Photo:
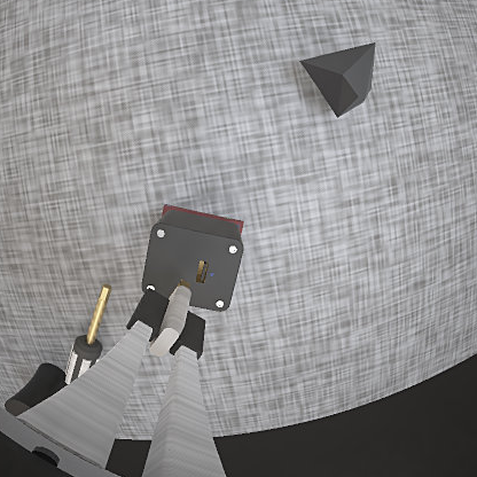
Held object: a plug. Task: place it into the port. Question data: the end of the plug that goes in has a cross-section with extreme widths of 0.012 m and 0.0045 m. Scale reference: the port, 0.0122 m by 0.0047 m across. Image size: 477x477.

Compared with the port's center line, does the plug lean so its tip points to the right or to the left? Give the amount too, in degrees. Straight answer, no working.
0.0 degrees

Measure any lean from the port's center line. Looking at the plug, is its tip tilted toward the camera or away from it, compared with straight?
toward

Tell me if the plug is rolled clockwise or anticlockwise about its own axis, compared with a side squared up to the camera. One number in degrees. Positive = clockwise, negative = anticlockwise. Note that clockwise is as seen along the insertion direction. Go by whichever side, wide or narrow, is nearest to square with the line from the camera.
+16.3

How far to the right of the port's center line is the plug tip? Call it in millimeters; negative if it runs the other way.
-9

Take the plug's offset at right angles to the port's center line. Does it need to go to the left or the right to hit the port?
right

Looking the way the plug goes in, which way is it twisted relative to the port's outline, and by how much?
Clockwise, 20.7°

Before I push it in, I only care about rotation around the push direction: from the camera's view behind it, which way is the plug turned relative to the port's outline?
Clockwise

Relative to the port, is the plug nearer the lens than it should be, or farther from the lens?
Farther

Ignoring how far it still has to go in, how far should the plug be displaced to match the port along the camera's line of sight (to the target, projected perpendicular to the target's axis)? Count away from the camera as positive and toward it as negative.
-7 mm

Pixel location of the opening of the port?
(202, 272)

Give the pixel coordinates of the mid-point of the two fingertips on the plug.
(173, 310)

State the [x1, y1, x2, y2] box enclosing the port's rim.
[195, 260, 208, 283]

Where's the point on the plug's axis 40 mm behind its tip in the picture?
(166, 334)

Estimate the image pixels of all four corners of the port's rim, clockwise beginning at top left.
(199, 260), (208, 262), (204, 283), (195, 281)

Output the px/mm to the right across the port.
1.9

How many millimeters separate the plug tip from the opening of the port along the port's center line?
14 mm

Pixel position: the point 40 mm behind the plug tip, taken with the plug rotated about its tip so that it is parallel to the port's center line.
(167, 331)

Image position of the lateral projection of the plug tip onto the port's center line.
(200, 282)

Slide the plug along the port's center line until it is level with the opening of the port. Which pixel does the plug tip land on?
(183, 279)
